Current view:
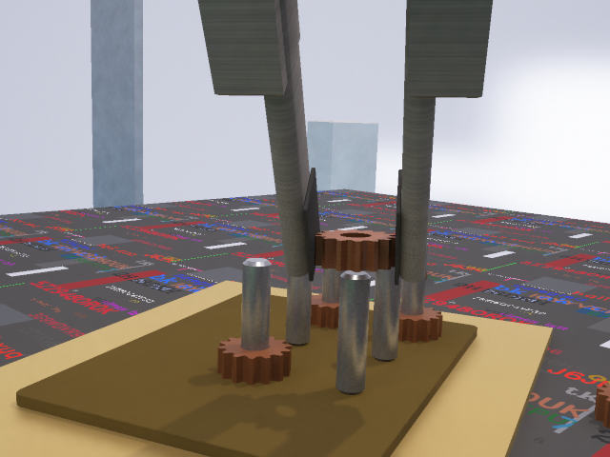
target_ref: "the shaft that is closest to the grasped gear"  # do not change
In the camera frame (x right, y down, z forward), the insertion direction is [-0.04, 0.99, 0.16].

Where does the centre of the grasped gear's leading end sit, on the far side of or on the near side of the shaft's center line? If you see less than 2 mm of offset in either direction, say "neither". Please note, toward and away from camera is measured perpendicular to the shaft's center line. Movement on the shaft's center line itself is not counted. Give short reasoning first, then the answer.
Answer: Bottom at (354, 264), shaft at (355, 272)
Gap along the axis ≈ 4.1 mm
Pushed straight on, it lands at (354, 275)
Its miss has a component of 3.3 px to the near side
Scale that way ≈ 0.64 px/mm
Offset = 3.3 / 0.64 = 5.2 mm
So: near side
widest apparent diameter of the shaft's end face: 22 px
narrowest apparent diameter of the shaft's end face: 5 px
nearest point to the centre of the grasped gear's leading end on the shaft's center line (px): (356, 261)
